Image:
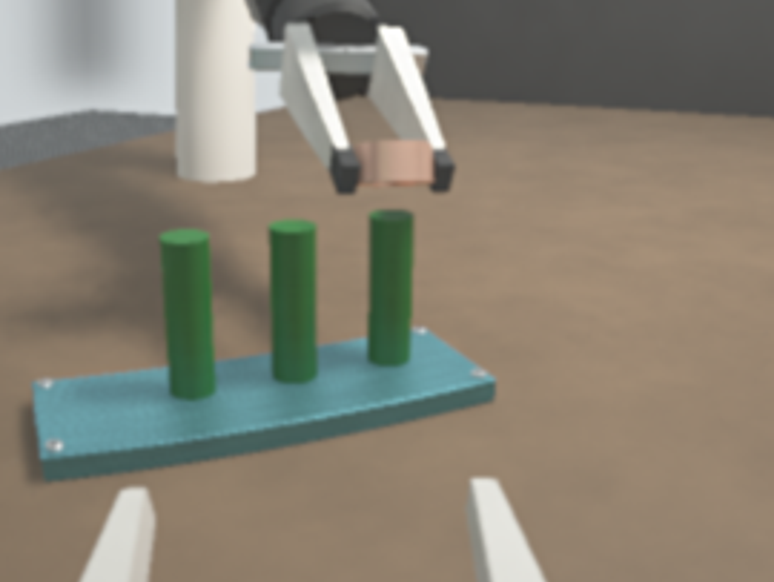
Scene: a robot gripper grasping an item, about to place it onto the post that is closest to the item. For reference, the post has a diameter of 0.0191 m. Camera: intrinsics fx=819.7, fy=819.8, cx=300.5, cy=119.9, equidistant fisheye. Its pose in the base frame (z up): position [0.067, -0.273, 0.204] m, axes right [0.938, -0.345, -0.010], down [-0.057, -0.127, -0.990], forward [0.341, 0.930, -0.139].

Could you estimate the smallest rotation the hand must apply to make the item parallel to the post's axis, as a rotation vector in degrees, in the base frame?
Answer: [16, -5, 0]
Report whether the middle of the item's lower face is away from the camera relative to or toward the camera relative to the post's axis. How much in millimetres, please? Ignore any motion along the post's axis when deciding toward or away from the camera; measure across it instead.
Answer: Unclear from this view: probably between 10 mm toward and 10 mm away. I'd look again from closer, or from another side.
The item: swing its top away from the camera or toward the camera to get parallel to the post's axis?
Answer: Toward
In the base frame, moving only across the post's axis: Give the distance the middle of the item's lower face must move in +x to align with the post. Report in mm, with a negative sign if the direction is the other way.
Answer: 0
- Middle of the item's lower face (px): (394, 184)
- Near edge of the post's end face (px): (391, 220)
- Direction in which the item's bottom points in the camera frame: [0.02, 0.99, -0.14]
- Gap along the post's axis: 13 mm
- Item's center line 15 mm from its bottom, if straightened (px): (394, 148)
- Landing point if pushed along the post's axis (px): (393, 215)
